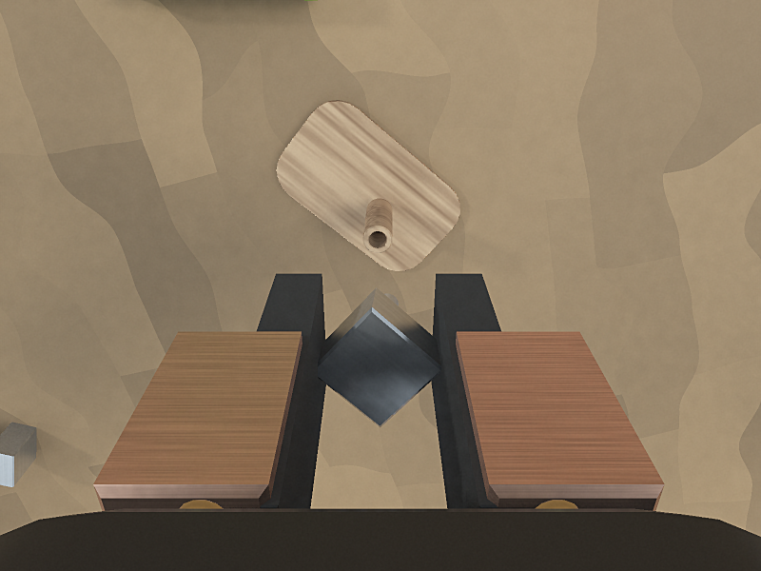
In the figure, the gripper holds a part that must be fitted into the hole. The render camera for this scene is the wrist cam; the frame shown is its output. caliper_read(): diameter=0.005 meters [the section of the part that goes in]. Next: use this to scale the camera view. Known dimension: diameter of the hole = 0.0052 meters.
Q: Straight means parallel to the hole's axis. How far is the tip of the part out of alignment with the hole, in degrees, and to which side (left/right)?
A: 3 degrees, right

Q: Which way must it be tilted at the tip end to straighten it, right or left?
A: left

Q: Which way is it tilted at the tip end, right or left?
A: right

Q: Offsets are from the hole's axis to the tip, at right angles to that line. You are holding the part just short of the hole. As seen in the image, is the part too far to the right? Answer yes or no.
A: Yes

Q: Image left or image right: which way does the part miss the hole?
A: Image right

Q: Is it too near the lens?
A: Yes

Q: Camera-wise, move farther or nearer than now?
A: Farther

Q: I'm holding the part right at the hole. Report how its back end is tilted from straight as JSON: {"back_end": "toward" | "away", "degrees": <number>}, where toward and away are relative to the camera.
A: {"back_end": "toward", "degrees": 6}

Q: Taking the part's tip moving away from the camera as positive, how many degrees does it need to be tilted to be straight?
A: -6°

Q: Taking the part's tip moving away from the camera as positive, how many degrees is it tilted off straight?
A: 6°
